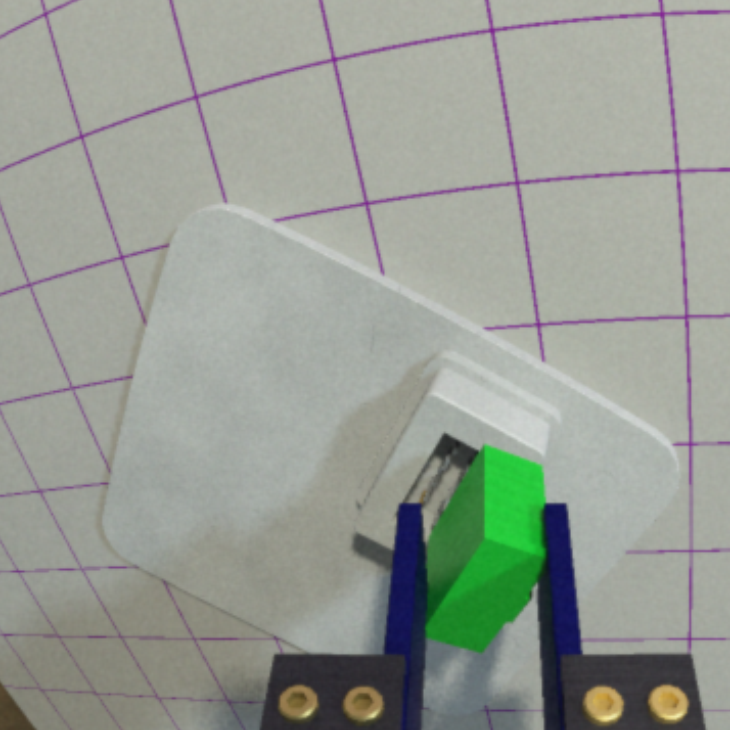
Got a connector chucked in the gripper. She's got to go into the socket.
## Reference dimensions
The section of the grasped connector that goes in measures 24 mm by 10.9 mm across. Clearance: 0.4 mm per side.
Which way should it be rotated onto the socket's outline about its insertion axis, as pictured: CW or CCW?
CW
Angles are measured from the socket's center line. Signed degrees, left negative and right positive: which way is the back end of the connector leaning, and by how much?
+10°
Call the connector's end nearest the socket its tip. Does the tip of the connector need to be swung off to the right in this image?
Yes.
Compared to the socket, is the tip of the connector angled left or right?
Left.
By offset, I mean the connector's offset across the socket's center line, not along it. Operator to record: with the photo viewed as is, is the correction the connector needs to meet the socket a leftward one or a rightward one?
Leftward
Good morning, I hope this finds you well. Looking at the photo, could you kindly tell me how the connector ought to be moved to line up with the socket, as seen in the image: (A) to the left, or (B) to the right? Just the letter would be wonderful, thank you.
A
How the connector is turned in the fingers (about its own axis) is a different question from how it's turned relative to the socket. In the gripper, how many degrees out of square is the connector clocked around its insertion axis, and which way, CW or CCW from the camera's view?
25° CW
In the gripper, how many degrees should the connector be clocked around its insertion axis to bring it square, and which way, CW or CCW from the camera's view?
25° CCW
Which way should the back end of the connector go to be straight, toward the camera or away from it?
Toward the camera, by 4°.
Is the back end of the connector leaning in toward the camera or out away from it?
away
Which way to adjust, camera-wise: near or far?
Far.
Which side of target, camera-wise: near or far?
Near.
